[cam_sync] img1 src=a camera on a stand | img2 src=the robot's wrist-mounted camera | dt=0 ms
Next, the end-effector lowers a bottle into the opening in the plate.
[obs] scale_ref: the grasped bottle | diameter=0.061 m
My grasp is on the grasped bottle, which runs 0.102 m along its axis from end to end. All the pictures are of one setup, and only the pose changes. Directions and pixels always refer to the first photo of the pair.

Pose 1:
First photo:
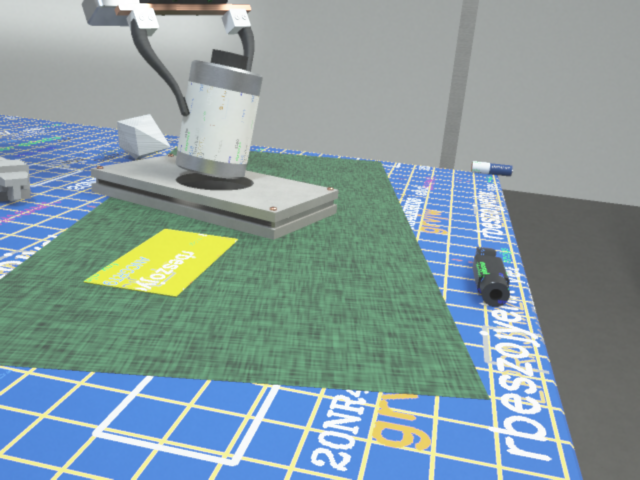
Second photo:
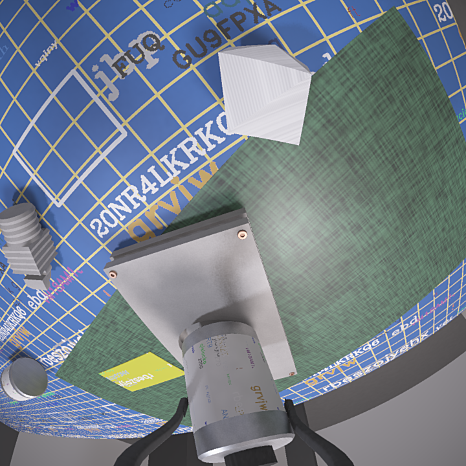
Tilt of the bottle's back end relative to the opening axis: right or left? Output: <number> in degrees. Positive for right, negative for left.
8

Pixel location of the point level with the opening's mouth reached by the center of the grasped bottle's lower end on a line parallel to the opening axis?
[210, 178]

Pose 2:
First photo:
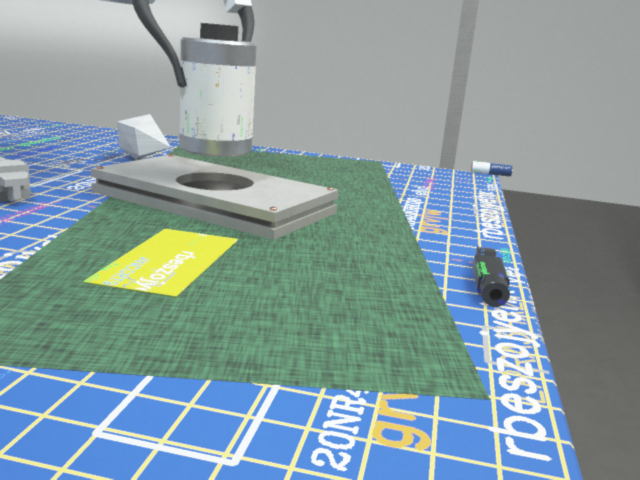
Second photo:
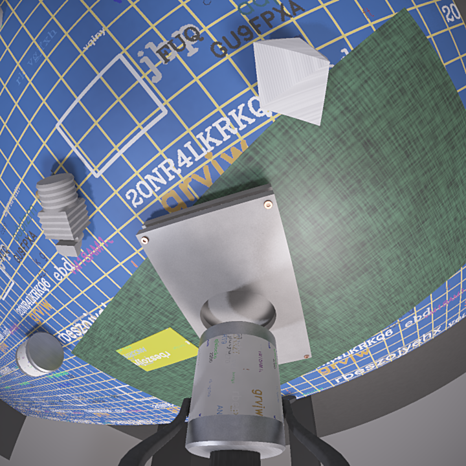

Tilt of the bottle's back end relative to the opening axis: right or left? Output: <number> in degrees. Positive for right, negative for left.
0

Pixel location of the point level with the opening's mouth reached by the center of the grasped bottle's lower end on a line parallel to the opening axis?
[215, 181]

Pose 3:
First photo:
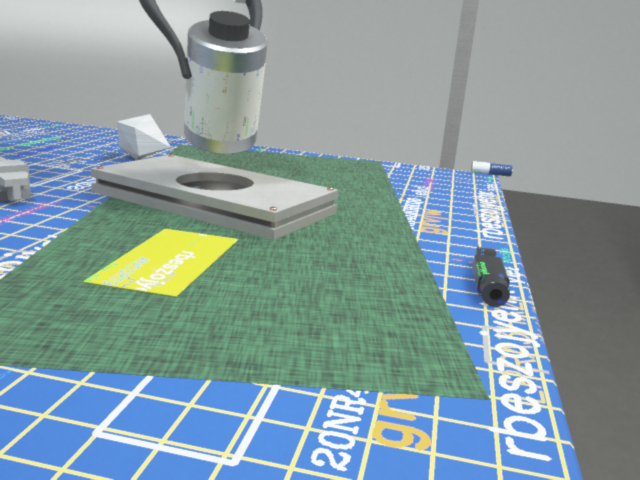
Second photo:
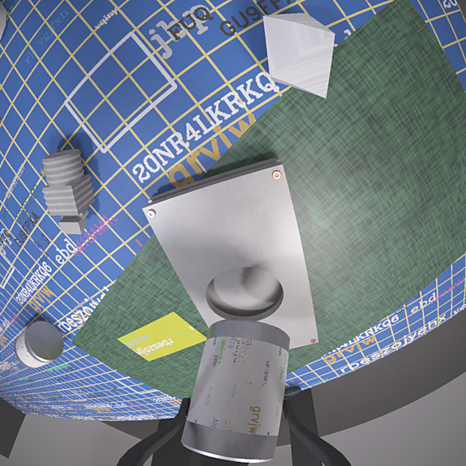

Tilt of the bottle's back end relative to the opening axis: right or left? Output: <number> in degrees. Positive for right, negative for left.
2

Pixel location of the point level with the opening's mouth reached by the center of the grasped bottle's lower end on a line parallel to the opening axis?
[219, 180]

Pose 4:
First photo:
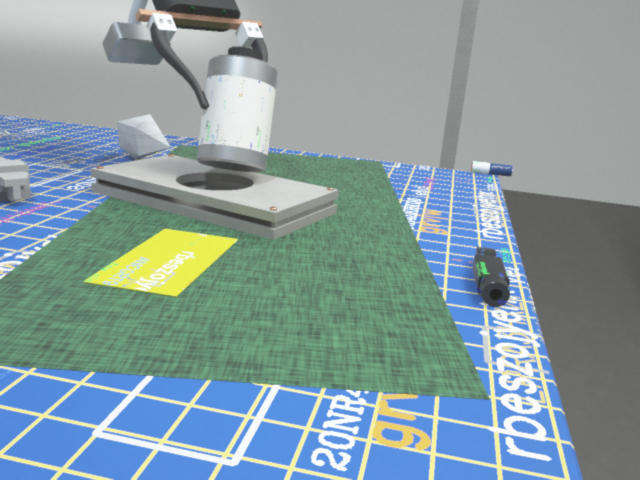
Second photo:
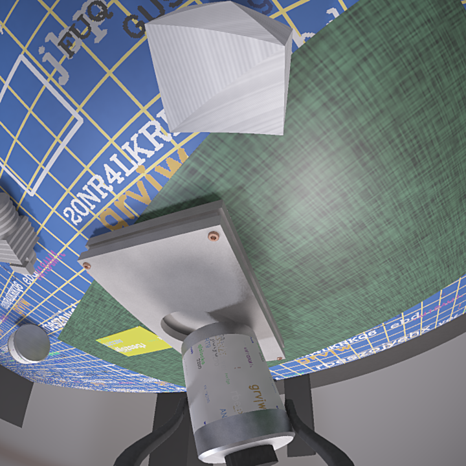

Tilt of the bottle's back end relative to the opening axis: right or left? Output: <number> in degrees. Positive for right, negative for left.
5

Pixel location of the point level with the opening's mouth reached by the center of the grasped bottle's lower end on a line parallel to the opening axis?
[230, 179]

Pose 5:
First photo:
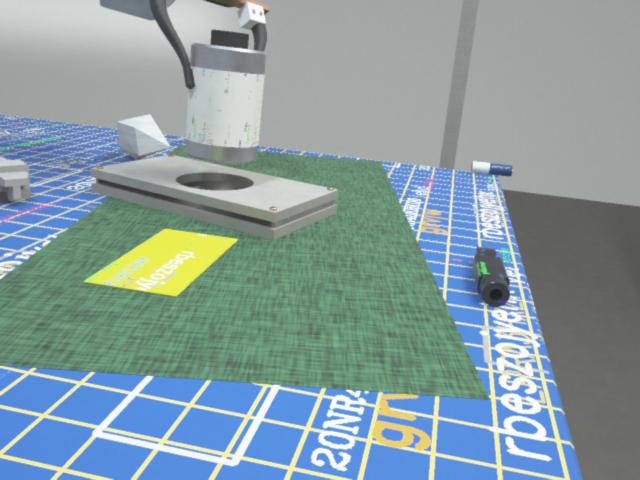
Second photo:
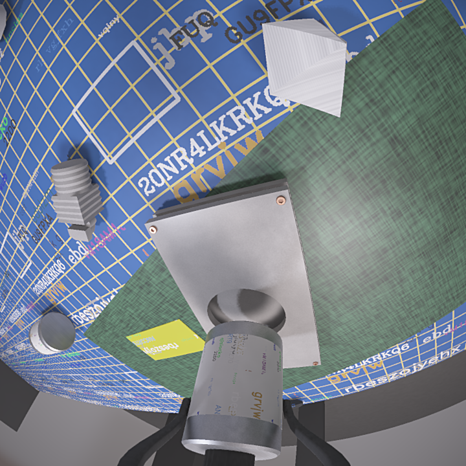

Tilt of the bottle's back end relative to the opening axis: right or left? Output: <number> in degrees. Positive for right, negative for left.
2

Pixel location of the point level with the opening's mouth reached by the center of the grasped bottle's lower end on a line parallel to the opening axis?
[220, 182]

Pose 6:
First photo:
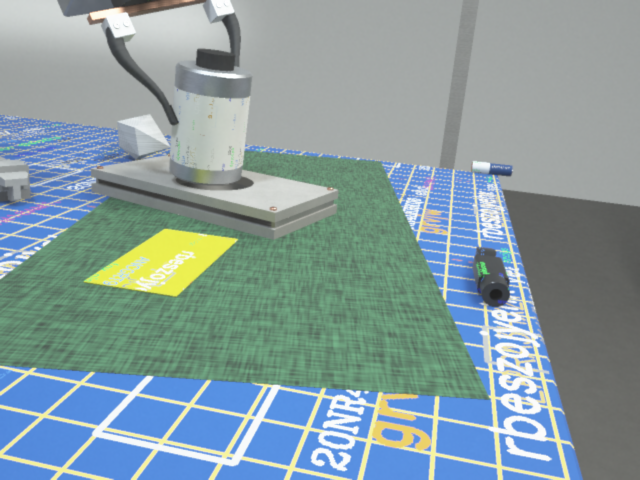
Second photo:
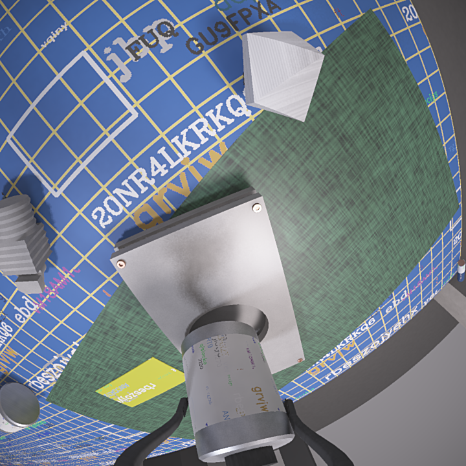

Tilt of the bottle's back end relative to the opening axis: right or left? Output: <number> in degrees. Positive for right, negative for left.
3

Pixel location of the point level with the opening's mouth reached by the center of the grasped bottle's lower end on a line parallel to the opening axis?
[205, 182]
